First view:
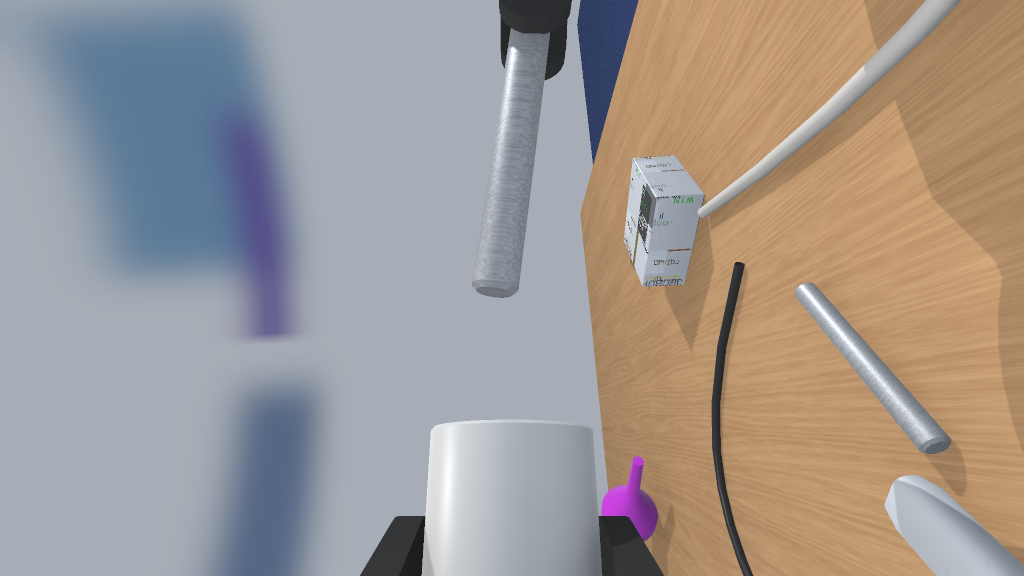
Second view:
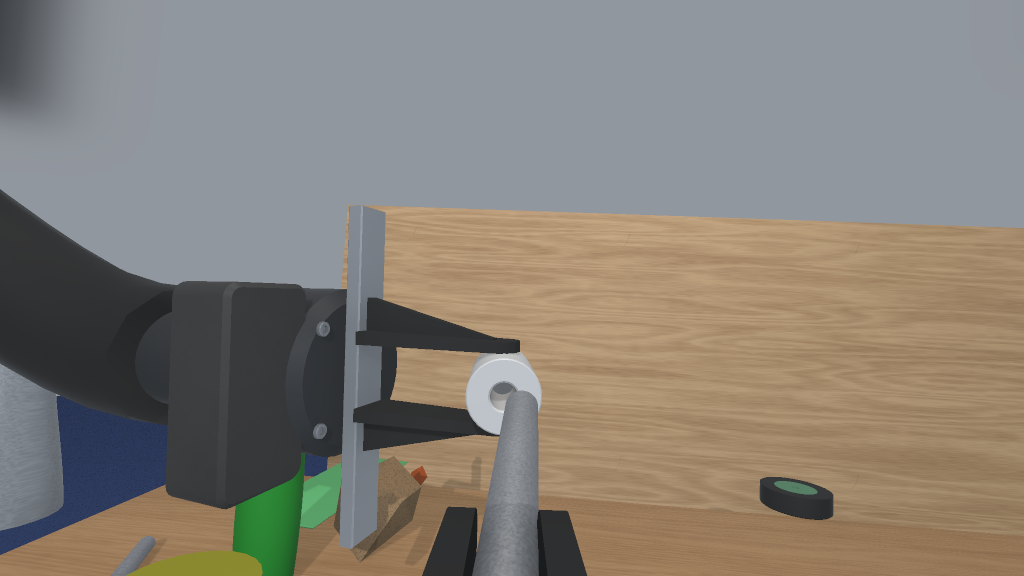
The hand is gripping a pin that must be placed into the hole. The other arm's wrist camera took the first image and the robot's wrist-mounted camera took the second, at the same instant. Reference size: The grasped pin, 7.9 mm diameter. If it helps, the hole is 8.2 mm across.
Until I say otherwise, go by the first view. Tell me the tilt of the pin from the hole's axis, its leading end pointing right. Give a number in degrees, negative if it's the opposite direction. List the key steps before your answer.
Leading end at (494, 292)
50 mm back along its center line: (527, 51)
If it were straight, that would be at (497, 68)
The difference has a component of 29.4 px right
At about 4.94 px/mm, that's 29.4 / 4.94 = 6.0 mm
Its rear end leans asin(6.0 / 50) = 7° that way, so its leading end points left
Final answer: -7

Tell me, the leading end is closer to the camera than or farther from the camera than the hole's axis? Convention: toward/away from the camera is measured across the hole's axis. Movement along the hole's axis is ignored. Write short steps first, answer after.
The first view: leading end at (494, 292), hole at (511, 428)
The second view: leading end at (521, 405), hole at (503, 397)
Let g be the gap along the axis, d the offset away from the first view's camera, and s the offset to the right in the first view
s ≈ -2.9 mm
In the first view it looks 21.7 mm out along the axis: 1.0 g - 0.09 d = 21.7
In the second view it looks 4.2 mm across the axis (right is positive): 0.99 d - 0.11 s = 4.2
Solving: g = 22.1 mm, d = 3.9 mm
Final answer: Farther

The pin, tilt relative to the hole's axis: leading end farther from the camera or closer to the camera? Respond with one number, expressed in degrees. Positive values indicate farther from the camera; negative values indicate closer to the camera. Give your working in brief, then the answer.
Leading end at (494, 292)
50 mm back along its center line: (527, 51)
If it were straight, that would be at (497, 68)
The difference has a component of 19.5 px closer to the camera
At about 4.12 px/mm, that's 19.5 / 4.12 = 4.7 mm
Its rear end leans asin(4.7 / 50) = 5° that way, so its leading end points farther from the camera
Final answer: 5
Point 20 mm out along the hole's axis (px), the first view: (511, 296)
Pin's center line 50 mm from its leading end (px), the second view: (509, 533)
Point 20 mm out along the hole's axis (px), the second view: (505, 414)
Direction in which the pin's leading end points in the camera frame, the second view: [0.05, -0.10, 0.99]
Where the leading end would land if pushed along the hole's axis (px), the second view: (517, 387)
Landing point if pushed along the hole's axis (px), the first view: (492, 430)
